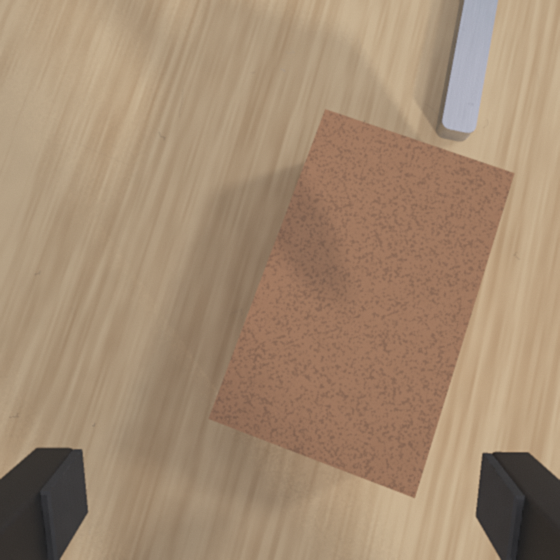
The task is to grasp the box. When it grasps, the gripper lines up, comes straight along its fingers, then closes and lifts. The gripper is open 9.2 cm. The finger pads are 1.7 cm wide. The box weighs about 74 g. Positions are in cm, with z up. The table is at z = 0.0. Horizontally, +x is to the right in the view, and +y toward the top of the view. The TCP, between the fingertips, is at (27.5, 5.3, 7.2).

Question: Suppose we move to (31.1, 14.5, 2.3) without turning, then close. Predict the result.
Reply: It's held firmly, and lifts cleanly.

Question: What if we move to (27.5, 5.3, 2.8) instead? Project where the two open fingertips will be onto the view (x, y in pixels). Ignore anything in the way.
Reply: (143, 440) and (420, 443)

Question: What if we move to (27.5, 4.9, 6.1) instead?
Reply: (105, 482) and (458, 485)

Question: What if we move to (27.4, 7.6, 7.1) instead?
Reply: (89, 380) and (464, 383)

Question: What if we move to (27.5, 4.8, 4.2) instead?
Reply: (128, 467) and (435, 470)

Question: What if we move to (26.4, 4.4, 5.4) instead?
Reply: (71, 495) and (408, 498)
